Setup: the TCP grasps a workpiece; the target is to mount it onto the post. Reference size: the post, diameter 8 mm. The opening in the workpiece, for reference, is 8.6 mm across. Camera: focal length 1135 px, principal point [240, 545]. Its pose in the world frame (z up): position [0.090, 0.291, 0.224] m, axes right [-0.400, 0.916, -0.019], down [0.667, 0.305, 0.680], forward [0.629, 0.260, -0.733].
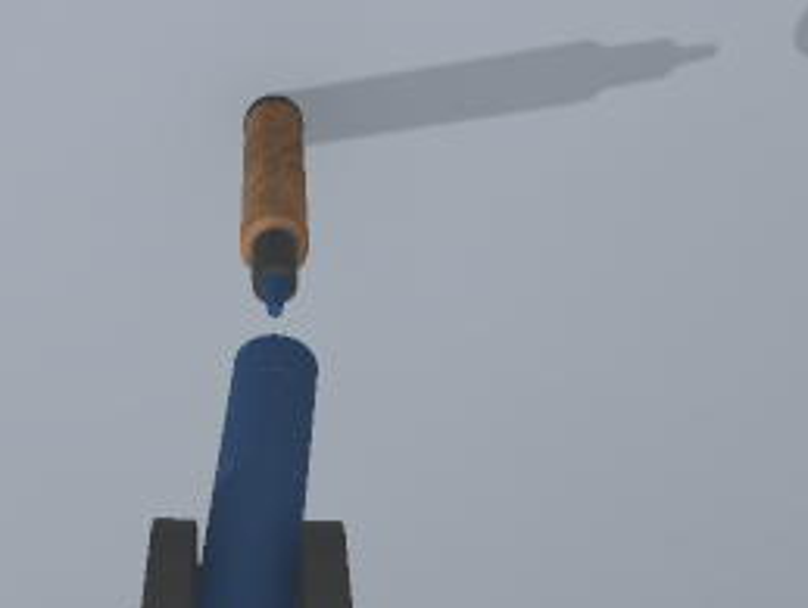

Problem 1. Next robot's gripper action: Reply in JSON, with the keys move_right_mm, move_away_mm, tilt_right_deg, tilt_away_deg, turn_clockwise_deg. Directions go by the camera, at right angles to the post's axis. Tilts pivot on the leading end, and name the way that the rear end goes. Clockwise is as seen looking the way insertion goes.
{"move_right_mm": -0.1, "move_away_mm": 1.3, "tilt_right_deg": 5, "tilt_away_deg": -7, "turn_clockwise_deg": 0}

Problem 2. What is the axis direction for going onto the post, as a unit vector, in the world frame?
[0.00, 0.00, -1.00]

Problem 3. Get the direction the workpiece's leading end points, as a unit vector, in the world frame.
[-0.15, 0.03, -0.99]

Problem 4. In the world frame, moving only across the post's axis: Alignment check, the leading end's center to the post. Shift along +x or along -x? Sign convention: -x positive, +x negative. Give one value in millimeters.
-1

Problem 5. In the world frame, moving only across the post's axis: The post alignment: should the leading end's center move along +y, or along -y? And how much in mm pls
0 mm
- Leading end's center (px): [276, 365]
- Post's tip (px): [274, 310]
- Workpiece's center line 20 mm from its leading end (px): [262, 466]
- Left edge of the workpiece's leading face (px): [234, 363]
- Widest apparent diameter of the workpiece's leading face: 84 px
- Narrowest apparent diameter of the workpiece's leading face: 64 px
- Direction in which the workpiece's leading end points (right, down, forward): [0.11, -0.76, 0.64]
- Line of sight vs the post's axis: 31°
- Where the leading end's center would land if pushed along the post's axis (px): [275, 303]
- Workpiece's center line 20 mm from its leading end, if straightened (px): [276, 453]
